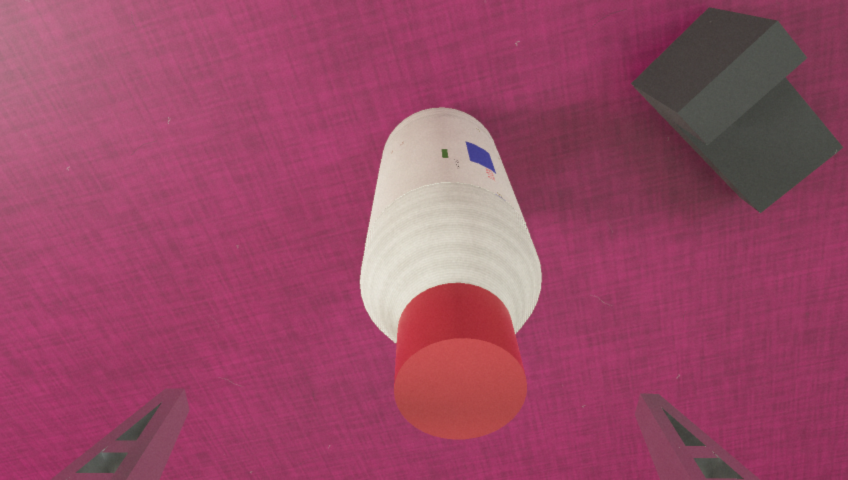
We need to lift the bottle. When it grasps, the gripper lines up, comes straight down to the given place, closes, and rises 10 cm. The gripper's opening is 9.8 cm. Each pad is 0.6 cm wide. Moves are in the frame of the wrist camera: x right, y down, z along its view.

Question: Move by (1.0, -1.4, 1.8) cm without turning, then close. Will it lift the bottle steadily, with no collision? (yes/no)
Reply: yes

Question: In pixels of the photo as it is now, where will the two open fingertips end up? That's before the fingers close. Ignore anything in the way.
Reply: (259, 324) and (649, 329)

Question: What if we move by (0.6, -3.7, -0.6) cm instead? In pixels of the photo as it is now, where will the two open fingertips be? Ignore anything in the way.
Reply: (204, 230) and (675, 237)

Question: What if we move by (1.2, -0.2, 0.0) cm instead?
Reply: (240, 390) and (690, 395)
